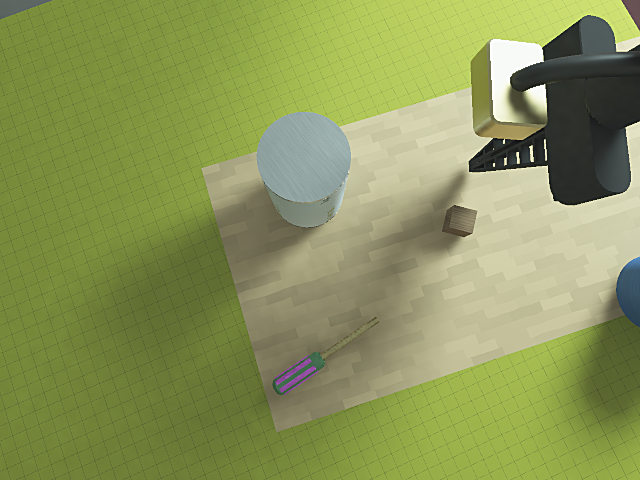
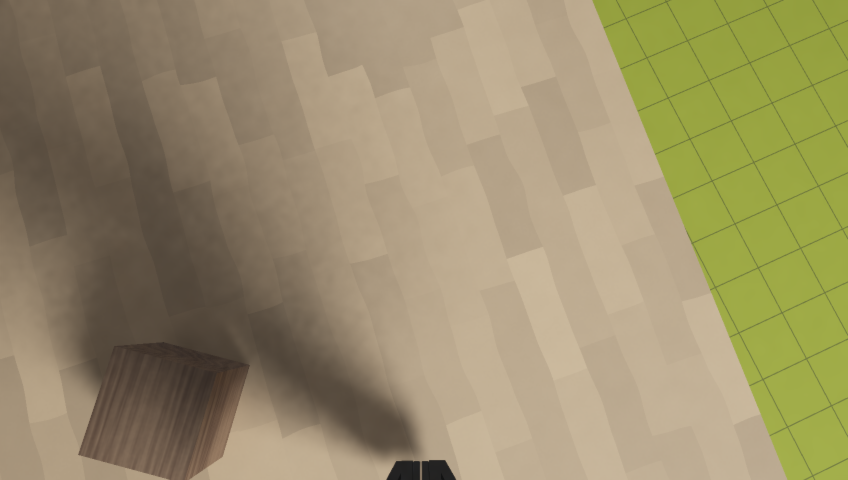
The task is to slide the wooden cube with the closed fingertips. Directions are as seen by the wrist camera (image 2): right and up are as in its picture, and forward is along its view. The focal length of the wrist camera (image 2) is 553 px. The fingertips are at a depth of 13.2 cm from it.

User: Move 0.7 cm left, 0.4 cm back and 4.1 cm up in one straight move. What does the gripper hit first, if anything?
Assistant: Nothing
